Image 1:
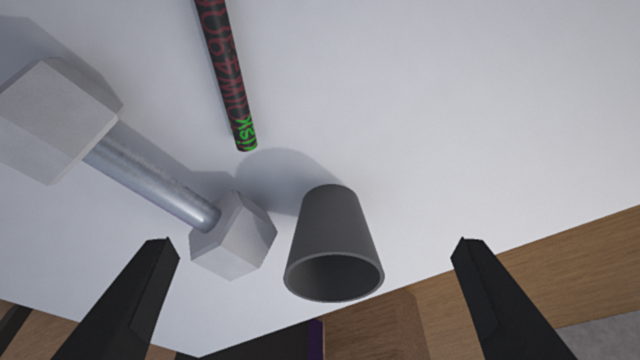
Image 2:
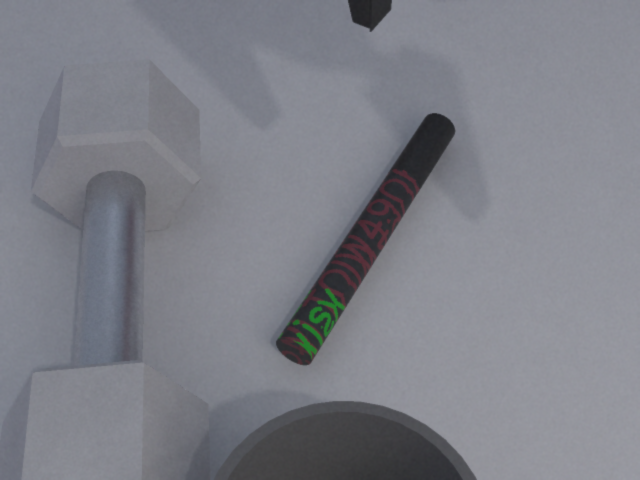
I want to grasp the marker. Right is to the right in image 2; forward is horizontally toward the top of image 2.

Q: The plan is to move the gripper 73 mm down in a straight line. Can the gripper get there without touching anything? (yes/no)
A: yes
